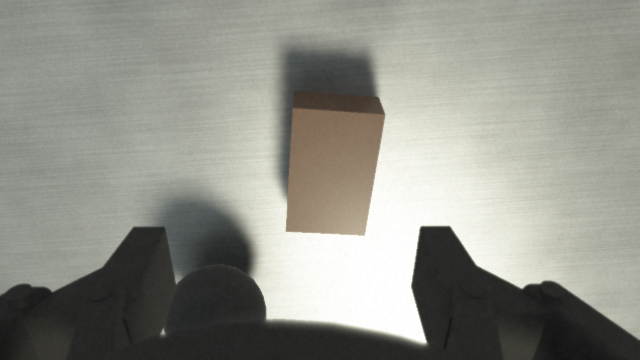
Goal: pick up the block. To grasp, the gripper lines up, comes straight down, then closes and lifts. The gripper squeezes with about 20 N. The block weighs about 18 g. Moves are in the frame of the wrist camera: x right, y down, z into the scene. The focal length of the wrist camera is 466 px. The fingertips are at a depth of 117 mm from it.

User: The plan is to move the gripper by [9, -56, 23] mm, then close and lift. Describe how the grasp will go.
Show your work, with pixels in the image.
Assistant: Open fingertips: [227, 58] and [430, 59]
Their height above the table: 9 mm
Way in: clear.
Between the pads: nothing. They close 3 mm to the side of it.
Answer: The fingers miss it, and close on air.

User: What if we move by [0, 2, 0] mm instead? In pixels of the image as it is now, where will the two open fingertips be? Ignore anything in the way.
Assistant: [171, 266] and [414, 265]

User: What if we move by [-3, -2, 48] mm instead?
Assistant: [207, 230] and [380, 230]
